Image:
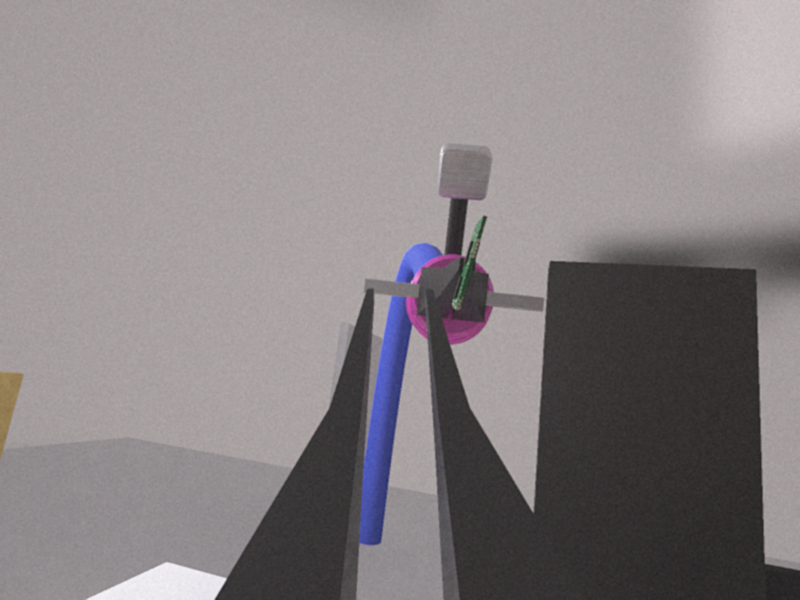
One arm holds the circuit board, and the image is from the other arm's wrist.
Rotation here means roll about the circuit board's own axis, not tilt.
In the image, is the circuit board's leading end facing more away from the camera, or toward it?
toward

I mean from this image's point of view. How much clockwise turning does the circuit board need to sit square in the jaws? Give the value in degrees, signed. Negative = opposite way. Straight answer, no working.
-10

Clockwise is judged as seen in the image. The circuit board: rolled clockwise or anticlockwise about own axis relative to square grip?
clockwise
